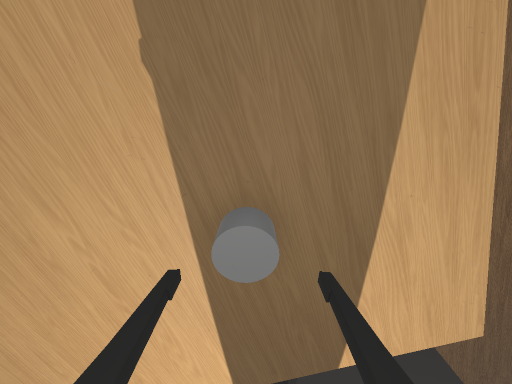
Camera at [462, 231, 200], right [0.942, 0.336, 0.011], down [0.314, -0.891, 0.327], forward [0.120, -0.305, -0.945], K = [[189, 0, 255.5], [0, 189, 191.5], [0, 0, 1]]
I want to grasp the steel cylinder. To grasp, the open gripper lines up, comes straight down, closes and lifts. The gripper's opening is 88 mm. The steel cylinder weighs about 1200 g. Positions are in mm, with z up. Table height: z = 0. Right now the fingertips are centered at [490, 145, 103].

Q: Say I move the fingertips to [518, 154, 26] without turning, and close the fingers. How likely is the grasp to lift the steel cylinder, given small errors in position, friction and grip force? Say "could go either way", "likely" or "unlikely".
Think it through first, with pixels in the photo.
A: Open fingertips: [237, 219] and [323, 221]
Their height above the table: 26 mm
Way in: a finger hits the steel cylinder at [235, 226].
Answer: unlikely
